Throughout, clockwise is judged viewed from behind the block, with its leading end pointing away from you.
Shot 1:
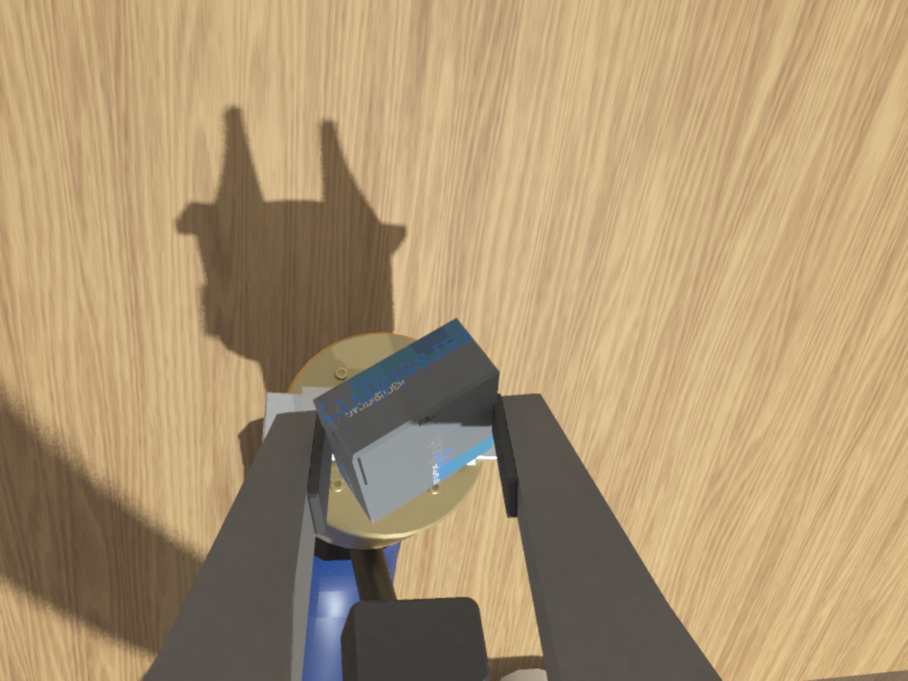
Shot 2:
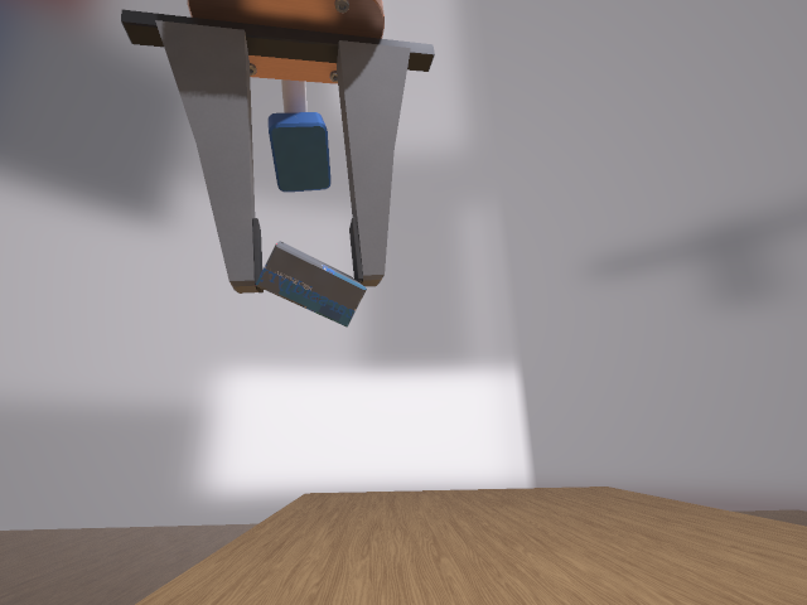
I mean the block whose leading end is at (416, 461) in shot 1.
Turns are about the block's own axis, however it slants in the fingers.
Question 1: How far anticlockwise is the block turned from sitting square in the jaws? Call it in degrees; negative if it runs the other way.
29.2
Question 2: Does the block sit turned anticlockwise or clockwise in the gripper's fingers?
Anticlockwise
